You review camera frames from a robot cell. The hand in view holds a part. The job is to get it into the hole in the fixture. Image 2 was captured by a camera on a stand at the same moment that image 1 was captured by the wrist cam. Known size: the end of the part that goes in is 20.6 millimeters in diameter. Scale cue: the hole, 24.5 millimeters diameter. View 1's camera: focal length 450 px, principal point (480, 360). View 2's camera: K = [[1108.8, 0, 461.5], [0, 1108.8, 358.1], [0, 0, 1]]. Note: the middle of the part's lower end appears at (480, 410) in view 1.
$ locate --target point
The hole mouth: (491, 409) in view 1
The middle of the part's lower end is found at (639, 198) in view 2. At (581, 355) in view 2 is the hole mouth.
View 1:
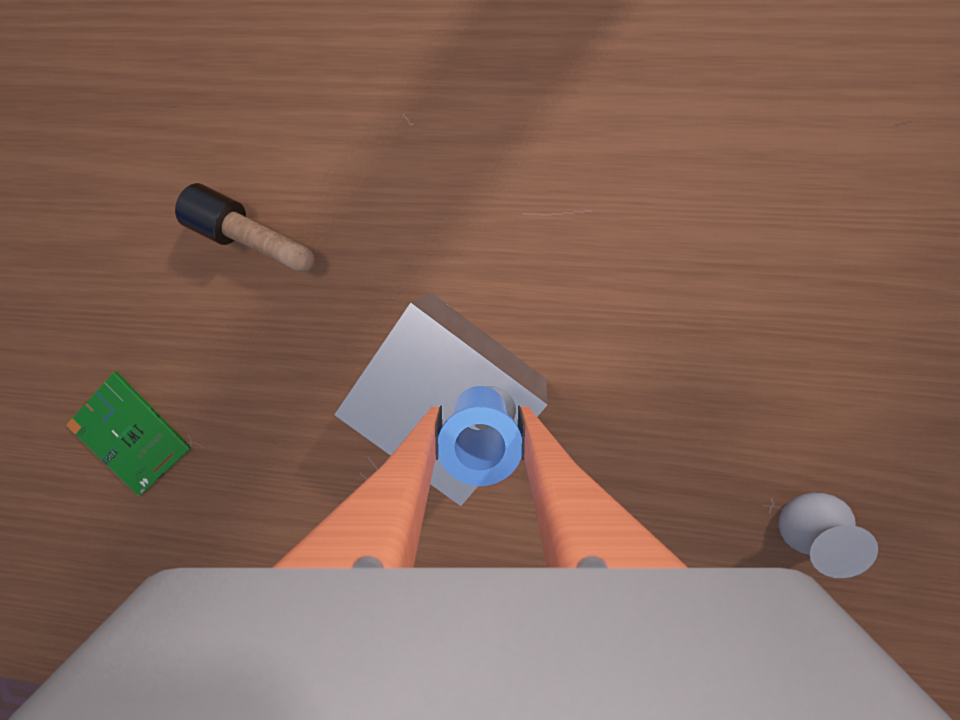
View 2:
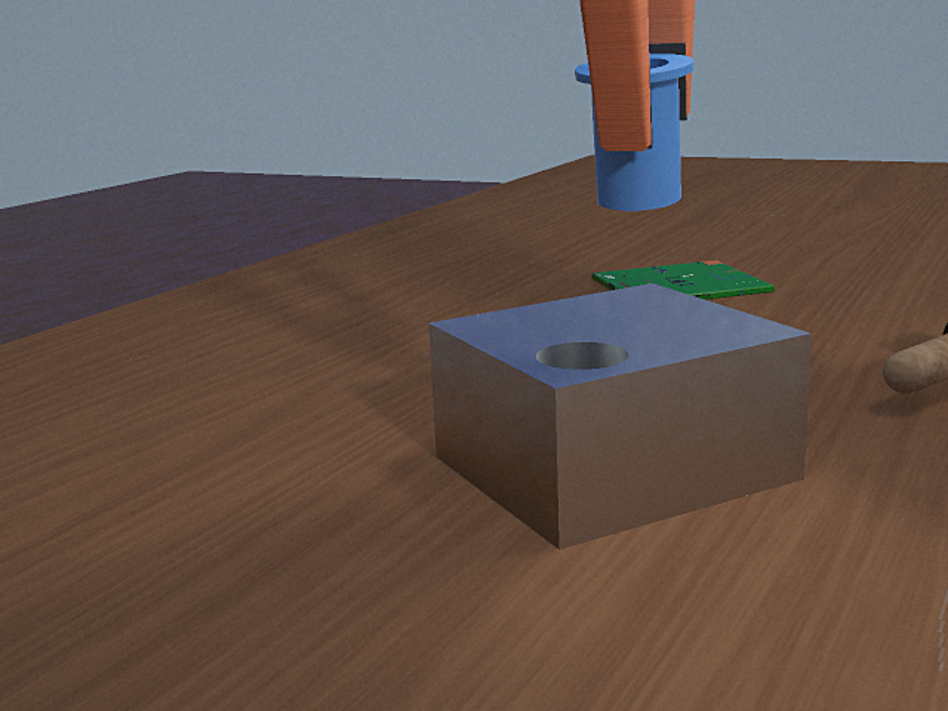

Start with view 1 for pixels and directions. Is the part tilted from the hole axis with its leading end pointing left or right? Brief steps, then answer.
Leading end at (480, 410)
30 mm back along its center line: (480, 444)
If it were straight, that would be at (468, 443)
The difference has a component of 10.9 px right
At about 3.05 px/mm, that's 10.9 / 3.05 = 3.6 mm
Its rear end leans asin(3.6 / 30) = 7° that way, so its leading end points left
Answer: Left

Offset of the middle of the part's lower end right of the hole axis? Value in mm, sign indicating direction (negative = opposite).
-4.4

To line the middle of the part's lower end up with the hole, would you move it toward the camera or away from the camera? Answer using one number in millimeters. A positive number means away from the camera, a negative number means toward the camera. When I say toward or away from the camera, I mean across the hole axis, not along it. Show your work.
View 1: leading end at (480, 410), hole at (491, 409)
View 2: leading end at (639, 198), hole at (581, 355)
Let g be the gap along the axis, d the offset away from view 1's camera, and s the offset to the right in view 1
s ≈ -4.4 mm
In view 1 it looks 1.6 mm out along the axis: 0.37 g + 0.93 d + 0.02 s = 1.6
In view 2 it looks 38.6 mm out along the axis: 0.95 g + 0.18 d - 0.24 s = 38.6
Solving: g = 42.4 mm, d = -15.0 mm
Answer: +15.0
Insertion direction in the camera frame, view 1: [0.12, -0.25, 0.96]
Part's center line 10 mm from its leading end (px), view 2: (637, 158)
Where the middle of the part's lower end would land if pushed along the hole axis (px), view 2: (638, 360)
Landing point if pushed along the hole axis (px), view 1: (490, 379)
